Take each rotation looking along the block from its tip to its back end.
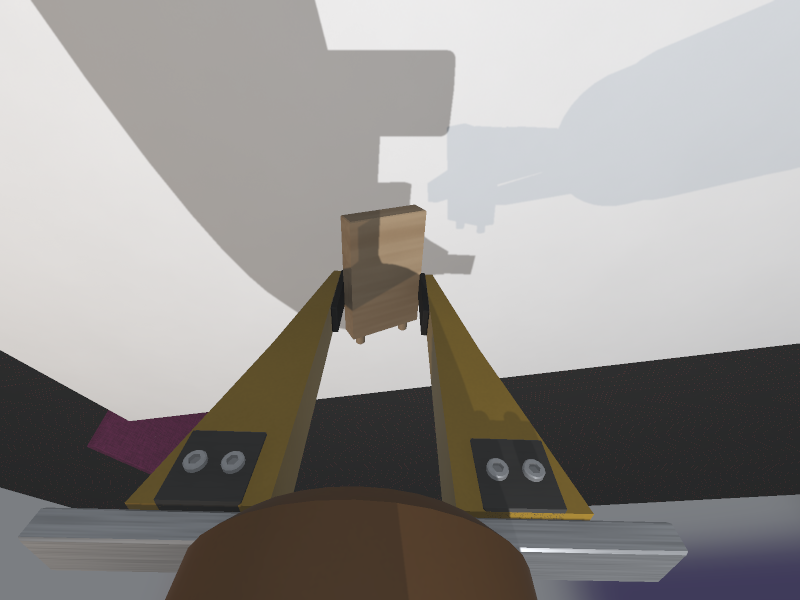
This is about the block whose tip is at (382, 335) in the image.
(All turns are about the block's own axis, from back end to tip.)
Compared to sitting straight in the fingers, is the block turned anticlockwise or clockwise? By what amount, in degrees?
clockwise, 31°
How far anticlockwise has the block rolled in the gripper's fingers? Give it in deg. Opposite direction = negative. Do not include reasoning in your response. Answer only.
-31
